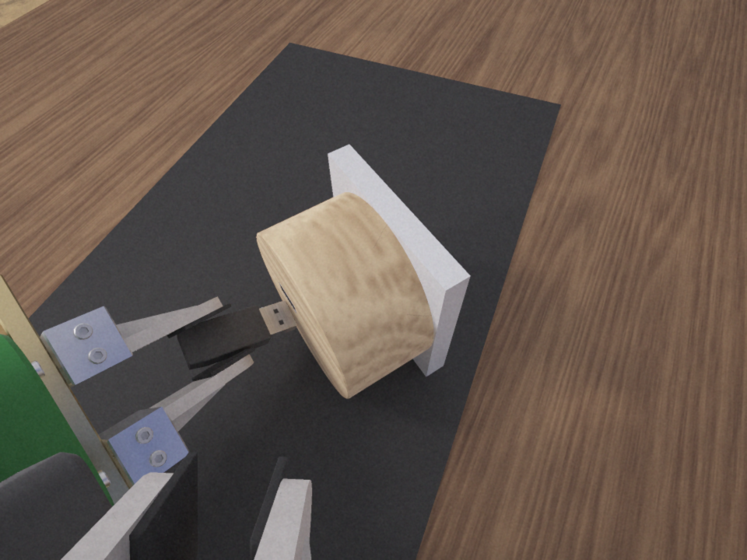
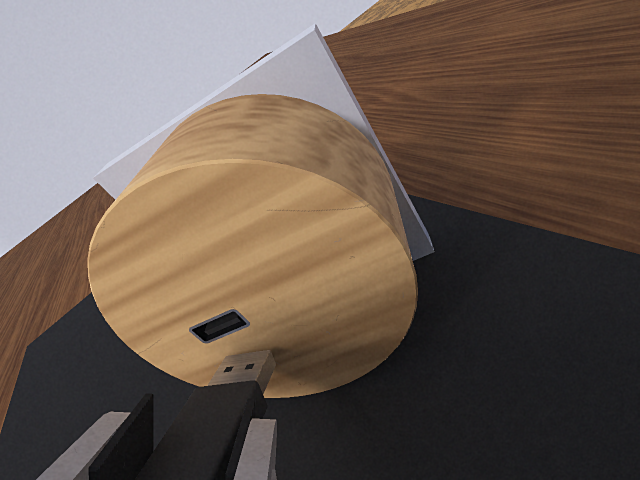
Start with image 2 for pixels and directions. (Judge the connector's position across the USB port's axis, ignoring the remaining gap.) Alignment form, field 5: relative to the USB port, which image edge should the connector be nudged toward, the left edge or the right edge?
Left edge
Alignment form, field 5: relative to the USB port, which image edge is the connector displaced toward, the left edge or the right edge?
Right edge
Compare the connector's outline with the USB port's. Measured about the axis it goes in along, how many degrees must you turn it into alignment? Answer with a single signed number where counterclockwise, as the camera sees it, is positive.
+13.0 degrees
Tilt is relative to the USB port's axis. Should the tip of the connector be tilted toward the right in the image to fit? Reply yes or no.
no
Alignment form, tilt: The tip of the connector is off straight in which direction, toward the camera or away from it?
The tip is off straight by 12.2° away from the camera.
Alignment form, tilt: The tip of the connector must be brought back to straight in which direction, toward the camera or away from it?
The tip must be brought back 12.2° toward the camera.
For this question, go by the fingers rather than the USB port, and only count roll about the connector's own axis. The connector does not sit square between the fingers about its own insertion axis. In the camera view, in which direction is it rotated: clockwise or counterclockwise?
Counterclockwise
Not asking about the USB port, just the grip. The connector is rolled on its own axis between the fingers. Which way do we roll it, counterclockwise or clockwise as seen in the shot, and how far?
Clockwise, 20.2°
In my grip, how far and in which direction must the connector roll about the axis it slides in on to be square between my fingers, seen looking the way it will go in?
20.2° clockwise
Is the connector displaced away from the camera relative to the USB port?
Yes
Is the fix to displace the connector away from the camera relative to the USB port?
No
